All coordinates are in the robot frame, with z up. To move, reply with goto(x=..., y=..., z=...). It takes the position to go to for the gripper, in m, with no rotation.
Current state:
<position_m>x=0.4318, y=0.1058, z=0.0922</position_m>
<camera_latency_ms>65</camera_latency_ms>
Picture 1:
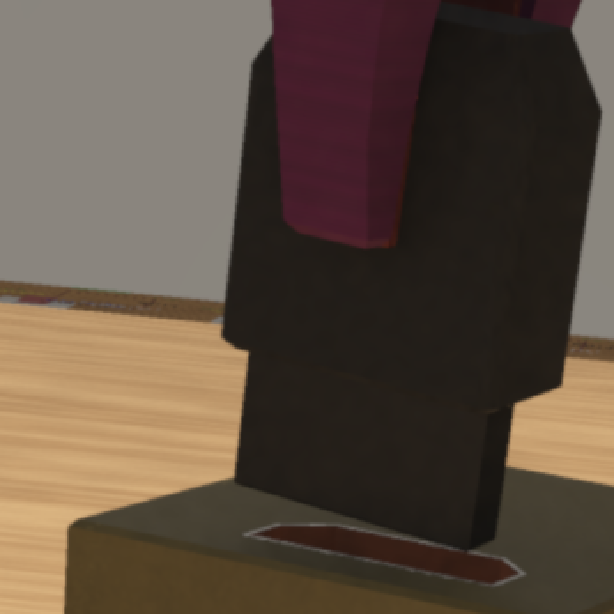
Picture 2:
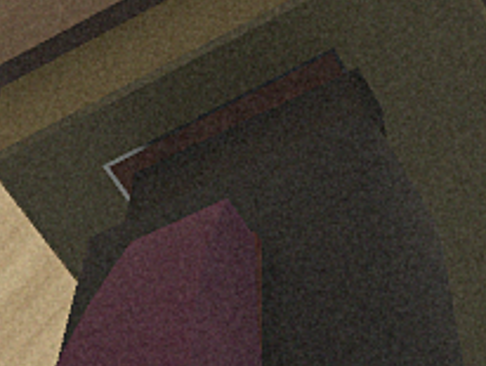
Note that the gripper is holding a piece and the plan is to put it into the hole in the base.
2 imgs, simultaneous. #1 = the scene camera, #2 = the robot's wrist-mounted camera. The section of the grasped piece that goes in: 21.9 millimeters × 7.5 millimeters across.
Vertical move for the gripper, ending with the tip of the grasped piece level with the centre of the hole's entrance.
goto(x=0.4318, y=0.1058, z=0.0891)
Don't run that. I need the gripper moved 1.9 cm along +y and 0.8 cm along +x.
goto(x=0.4398, y=0.1248, z=0.0922)
